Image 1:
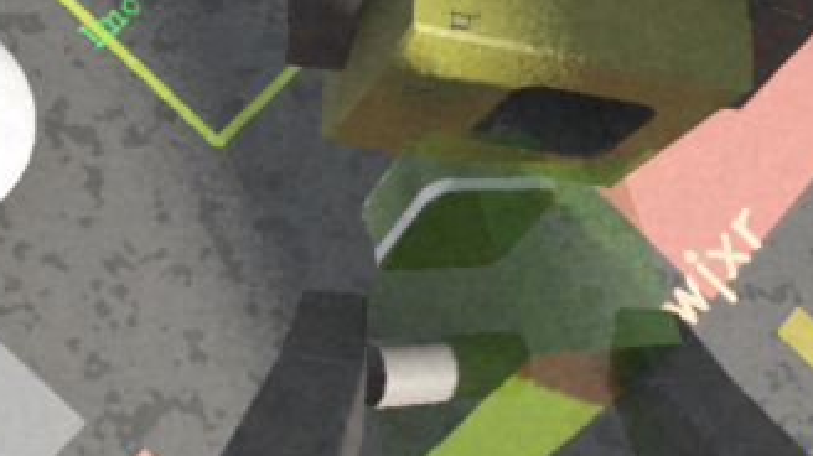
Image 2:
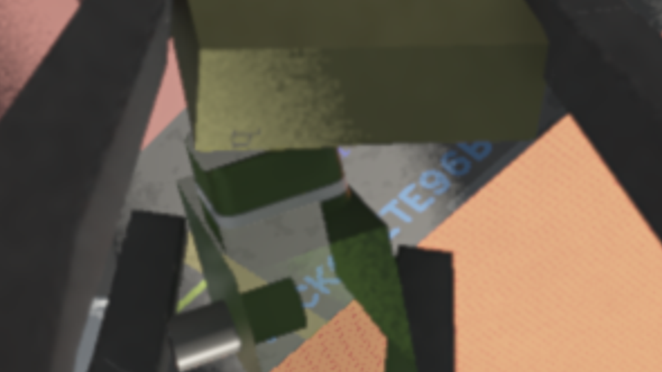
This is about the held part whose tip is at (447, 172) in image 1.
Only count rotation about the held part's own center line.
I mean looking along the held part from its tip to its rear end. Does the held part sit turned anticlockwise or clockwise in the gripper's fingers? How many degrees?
Anticlockwise, 22°

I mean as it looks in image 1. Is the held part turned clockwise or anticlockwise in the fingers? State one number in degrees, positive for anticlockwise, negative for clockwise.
-22

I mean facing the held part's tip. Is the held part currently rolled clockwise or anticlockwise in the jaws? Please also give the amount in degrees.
Anticlockwise, 22°

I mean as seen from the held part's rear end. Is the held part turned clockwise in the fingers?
Yes
